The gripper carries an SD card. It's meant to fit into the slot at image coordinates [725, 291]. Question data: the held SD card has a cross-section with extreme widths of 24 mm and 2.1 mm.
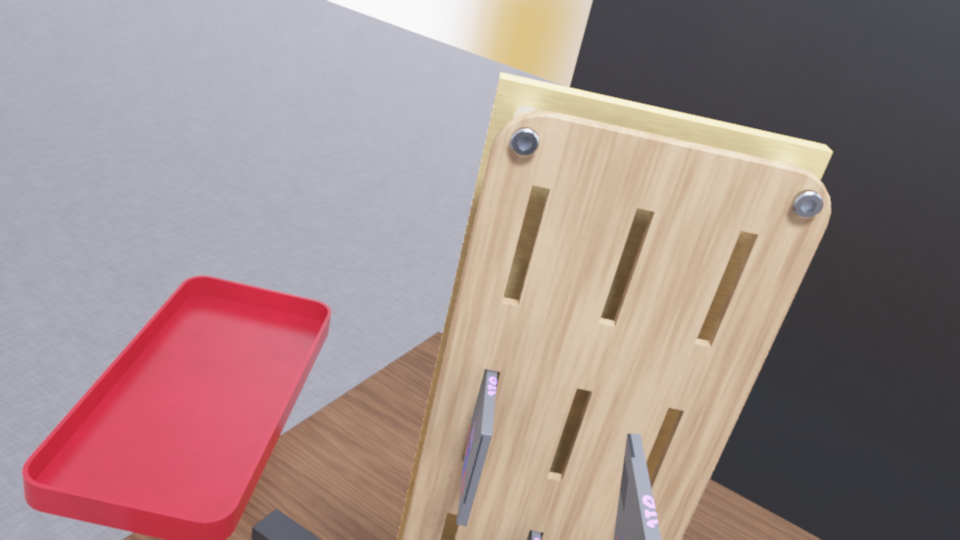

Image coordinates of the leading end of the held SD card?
[625, 490]

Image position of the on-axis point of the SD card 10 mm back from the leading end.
[633, 535]

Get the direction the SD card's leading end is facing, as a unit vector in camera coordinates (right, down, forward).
[0.07, -0.45, 0.89]

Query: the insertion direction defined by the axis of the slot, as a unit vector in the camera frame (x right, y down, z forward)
[0.07, -0.46, 0.88]

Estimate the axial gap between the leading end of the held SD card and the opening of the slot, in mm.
32.1 mm

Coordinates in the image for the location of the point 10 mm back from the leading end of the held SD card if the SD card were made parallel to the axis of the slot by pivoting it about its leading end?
[632, 535]

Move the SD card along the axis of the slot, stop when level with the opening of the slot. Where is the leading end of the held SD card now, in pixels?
[610, 376]

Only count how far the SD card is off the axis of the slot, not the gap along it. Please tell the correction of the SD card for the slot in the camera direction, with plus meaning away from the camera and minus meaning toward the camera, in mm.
-13.2 mm

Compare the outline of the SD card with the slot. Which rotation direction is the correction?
Clockwise

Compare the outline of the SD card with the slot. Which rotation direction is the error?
Counterclockwise
